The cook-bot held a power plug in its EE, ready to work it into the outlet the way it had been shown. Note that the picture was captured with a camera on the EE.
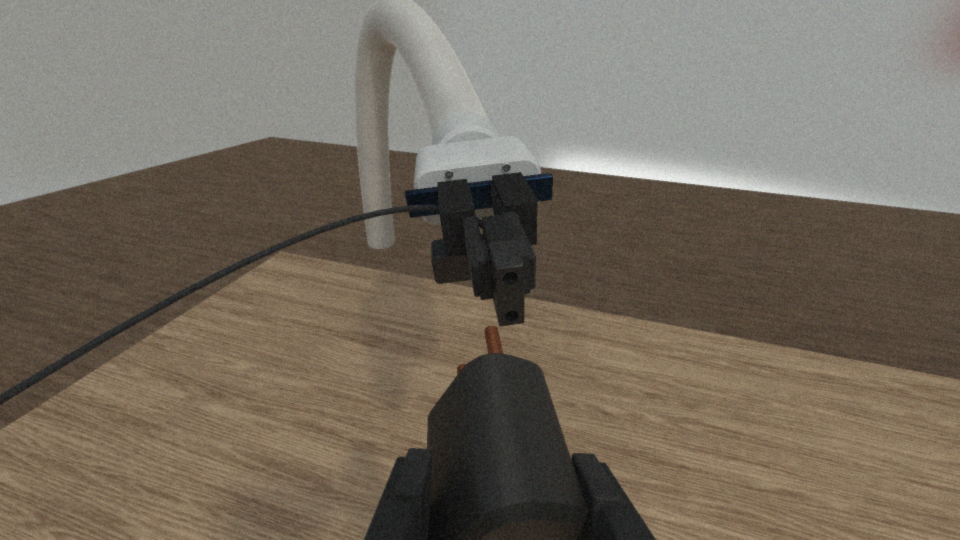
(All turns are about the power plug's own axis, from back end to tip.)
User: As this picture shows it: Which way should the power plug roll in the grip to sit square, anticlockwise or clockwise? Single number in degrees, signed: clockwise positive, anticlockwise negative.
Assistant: -27
